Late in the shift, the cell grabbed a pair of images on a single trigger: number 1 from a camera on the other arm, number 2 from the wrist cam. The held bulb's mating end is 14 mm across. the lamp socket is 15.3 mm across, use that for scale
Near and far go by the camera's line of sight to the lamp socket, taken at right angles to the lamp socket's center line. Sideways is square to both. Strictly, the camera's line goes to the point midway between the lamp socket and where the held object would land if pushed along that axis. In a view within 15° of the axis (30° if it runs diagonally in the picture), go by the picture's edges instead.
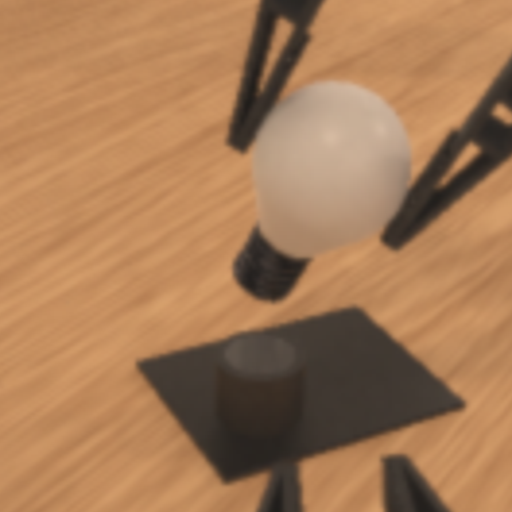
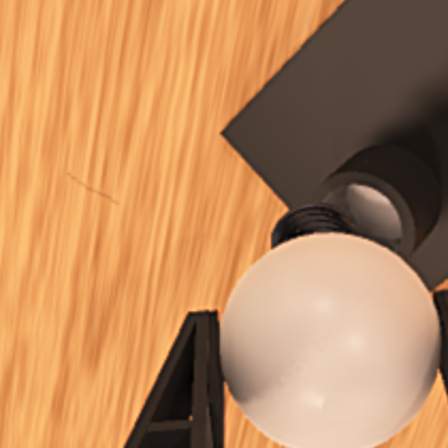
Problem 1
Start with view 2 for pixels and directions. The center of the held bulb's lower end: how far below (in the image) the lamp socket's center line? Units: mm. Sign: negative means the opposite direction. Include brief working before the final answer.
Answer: Leading end at [313, 239], lamp socket at [359, 227]
Gap along the axis ≈ 15.8 mm
Pushed straight in, it lands at [349, 205]
Its miss has a component of 22.4 px toward the top of the picture
Scale that way ≈ 5.89 px/mm
Offset = 22.4 / 5.89 = 3.8 mm
Answer: -3.8
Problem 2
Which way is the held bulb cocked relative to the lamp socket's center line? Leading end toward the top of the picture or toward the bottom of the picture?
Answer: up
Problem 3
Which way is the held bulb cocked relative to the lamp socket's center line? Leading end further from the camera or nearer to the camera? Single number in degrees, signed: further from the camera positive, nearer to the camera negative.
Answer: 16
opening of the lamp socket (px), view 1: [260, 354]
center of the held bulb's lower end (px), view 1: [260, 280]
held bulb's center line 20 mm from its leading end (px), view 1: [303, 211]
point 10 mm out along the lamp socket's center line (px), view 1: [261, 314]
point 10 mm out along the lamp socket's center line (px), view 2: [337, 249]
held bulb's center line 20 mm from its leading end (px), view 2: [323, 301]
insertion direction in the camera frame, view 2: [0.41, -0.41, 0.81]
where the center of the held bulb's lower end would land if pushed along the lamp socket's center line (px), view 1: [258, 343]
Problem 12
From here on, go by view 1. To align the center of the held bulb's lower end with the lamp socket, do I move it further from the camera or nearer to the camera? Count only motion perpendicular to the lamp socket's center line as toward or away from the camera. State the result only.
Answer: nearer
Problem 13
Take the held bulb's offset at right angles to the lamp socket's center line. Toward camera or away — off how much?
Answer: 4.2 mm away from the camera.
